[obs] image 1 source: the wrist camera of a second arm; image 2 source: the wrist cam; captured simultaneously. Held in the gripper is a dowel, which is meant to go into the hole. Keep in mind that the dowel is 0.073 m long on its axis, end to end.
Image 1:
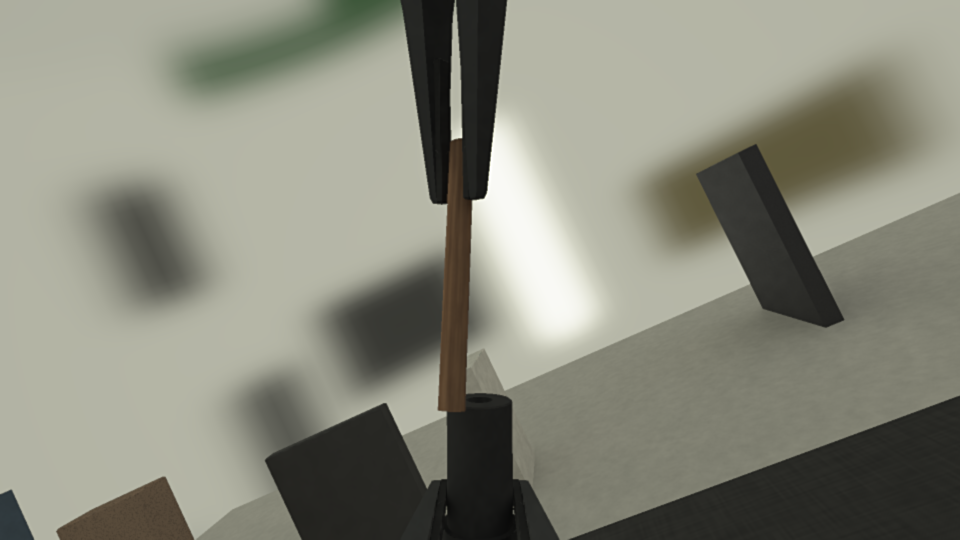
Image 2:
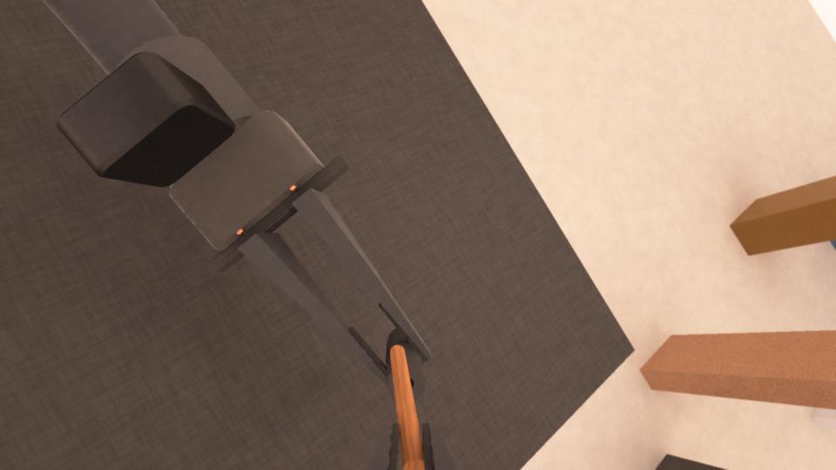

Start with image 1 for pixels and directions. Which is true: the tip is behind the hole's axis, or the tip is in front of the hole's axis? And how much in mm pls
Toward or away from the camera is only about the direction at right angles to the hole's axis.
In front, 14.7 mm
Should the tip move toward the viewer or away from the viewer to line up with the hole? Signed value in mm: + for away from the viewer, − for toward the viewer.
14.7
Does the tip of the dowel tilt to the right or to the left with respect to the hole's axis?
Left
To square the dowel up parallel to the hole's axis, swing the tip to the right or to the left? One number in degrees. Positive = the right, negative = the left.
2.3
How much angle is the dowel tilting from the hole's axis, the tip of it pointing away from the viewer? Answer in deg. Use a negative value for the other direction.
-9.1
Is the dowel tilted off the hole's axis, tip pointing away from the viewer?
No
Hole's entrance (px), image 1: (479, 399)
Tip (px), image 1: (451, 410)
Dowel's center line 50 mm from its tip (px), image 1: (459, 220)
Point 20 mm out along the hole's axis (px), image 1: (479, 328)
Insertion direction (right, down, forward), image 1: [0.01, 1.00, -0.05]
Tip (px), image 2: (397, 351)
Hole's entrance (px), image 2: (406, 384)
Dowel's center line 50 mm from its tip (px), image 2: (407, 419)
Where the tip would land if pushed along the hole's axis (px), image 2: (397, 351)
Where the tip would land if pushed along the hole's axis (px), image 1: (451, 413)
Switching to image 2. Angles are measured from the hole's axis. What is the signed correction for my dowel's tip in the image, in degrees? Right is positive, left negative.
4.1°
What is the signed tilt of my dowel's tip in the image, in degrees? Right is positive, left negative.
-4.1°
